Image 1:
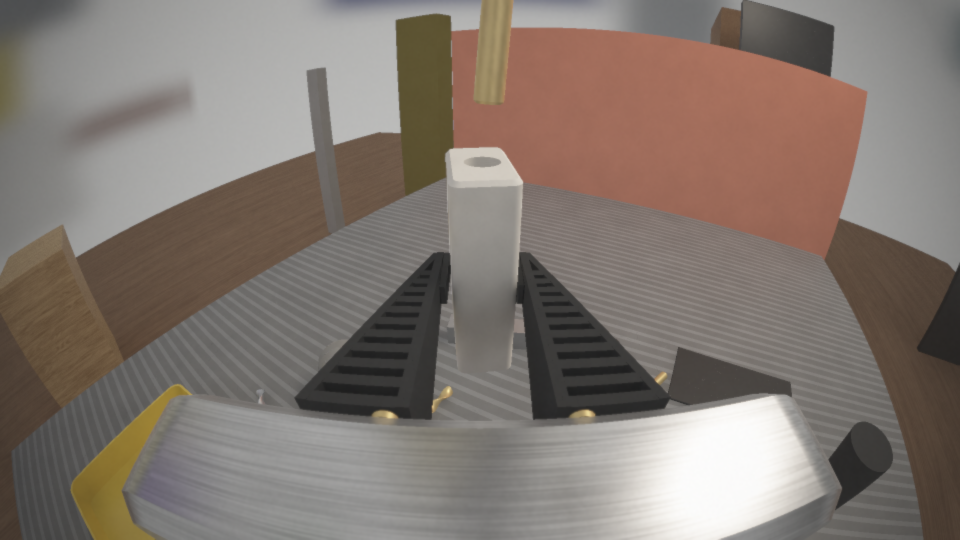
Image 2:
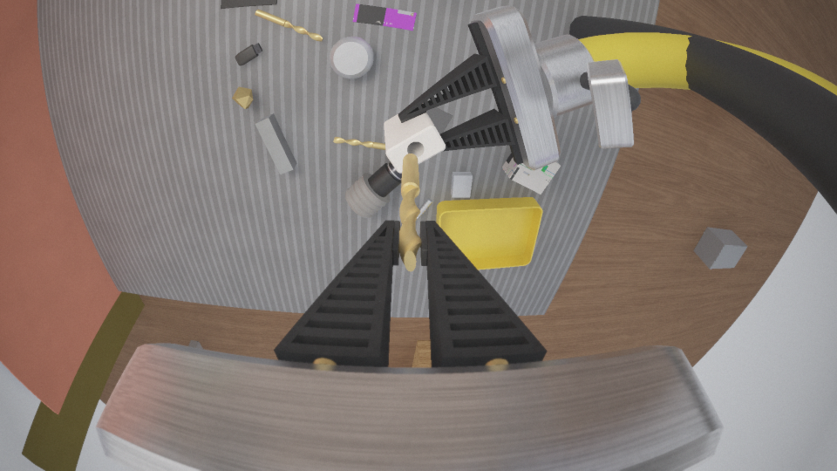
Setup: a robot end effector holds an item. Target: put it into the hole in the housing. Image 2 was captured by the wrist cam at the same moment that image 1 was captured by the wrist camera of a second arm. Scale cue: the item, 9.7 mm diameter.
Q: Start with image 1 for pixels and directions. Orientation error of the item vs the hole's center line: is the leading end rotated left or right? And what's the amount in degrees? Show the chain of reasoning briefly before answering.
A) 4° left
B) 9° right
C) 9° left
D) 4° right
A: Leading end at [488, 103]
30 mm back along its center line: [496, 12]
If it were straight, that would be at [488, 11]
The difference has a component of 7.7 px right
At about 3.31 px/mm, that's 7.7 / 3.31 = 2.3 mm
Its back end leans asin(2.3 / 30) = 4° that way, so its leading end points left
Answer: A
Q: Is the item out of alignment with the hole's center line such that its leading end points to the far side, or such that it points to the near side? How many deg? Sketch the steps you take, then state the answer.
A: If it were straight, the item would be seen about 82° from end-on
It's seen about 86° from end-on
Its back end leans 86 - 82 = 4° to the far side, so its leading end points to the near side
Answer: Near side, 4°
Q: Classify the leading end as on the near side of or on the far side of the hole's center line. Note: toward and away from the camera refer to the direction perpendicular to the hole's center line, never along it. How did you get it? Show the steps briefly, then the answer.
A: Image 1: leading end at [488, 103], hole at [482, 161]
Image 2: leading end at [410, 160], hole at [415, 149]
Let g be the gap along the axis, d the offset away from image 1's camera, and s the offset to the right in image 1
s ≈ 1.8 mm
In image 1 it looks 18.7 mm out along the axis: 0.96 g + 0.28 d = 18.7
In image 2 it looks -5.2 mm across the axis (right is positive): -0.99 d - 0.11 s = -5.2
Solving: g = 18.0 mm, d = 5.1 mm
Answer: Far side
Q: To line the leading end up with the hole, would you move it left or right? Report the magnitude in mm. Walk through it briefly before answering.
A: Leading end at [488, 103], hole at [482, 161]
Gap along the axis ≈ 18.1 mm
Pushed straight in, it lands at [488, 157]
Its miss has a component of 5.6 px right
Scale that way ≈ 3.09 px/mm
Offset = 5.6 / 3.09 = 1.8 mm
Answer: Left, 1.8 mm
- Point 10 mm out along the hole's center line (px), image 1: [482, 131]
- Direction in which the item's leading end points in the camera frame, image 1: [-0.08, 0.87, 0.48]
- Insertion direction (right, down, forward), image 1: [0.00, 0.84, 0.54]
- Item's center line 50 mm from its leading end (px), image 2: [410, 193]
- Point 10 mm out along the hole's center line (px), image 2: [417, 154]
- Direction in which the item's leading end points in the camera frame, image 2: [-0.02, -0.55, 0.84]
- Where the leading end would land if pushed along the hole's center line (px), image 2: [408, 150]
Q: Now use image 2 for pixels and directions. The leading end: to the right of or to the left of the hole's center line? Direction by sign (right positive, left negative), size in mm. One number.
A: -5.2
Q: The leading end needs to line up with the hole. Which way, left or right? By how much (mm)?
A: Right, 5.2 mm
